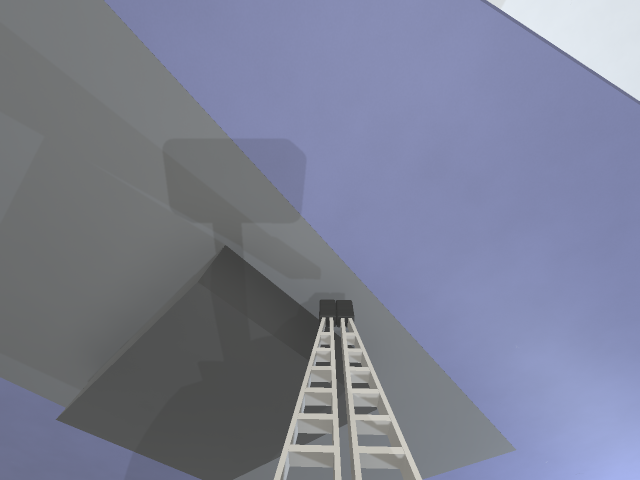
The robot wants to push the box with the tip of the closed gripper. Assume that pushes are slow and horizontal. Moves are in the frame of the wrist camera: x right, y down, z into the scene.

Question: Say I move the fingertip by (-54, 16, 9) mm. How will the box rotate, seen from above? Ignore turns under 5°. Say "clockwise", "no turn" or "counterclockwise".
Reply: counterclockwise

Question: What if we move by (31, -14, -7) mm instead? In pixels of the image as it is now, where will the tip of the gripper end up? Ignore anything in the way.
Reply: (388, 284)
